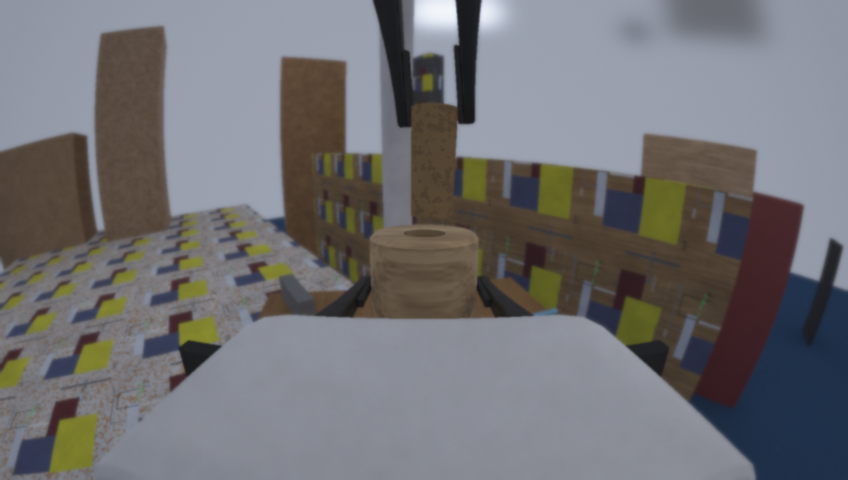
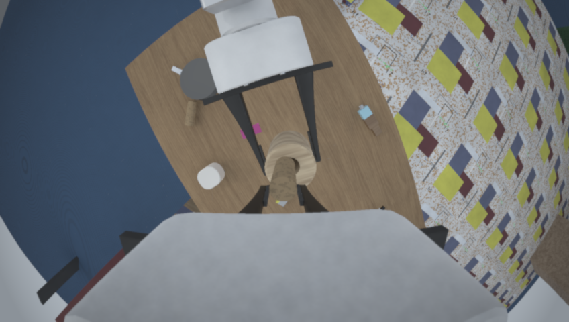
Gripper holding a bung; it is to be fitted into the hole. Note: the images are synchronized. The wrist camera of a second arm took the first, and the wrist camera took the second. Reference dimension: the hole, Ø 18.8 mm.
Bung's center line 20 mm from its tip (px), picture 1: [432, 168]

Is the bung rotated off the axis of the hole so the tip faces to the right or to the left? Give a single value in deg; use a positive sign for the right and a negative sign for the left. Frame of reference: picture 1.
-2

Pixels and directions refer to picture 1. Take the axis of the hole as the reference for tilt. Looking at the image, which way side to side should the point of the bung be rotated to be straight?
Right

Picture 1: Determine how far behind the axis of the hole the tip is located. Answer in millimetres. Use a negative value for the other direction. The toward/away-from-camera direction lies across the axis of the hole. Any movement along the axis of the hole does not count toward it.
-5.6

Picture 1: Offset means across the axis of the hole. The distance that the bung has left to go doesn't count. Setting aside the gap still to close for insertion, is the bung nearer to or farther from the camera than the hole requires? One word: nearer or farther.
nearer

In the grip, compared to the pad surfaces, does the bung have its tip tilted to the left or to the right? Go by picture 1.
Left
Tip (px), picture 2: [285, 165]
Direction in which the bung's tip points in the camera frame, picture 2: [0.04, -0.35, 0.94]

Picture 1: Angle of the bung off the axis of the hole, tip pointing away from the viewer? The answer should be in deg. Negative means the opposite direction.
-1
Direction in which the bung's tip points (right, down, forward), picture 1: [-0.03, 0.98, 0.19]
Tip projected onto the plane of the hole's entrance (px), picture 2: [285, 162]
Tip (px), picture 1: [431, 215]
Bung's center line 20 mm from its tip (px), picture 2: [284, 174]
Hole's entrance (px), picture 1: [424, 233]
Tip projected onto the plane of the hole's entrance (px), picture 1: [431, 235]
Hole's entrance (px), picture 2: [289, 166]
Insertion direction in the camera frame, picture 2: [0.01, -0.33, 0.94]
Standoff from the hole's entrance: 8.3 mm

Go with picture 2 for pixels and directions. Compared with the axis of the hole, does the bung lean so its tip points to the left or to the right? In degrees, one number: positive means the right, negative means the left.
2

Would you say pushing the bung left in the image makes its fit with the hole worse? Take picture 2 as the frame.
Yes
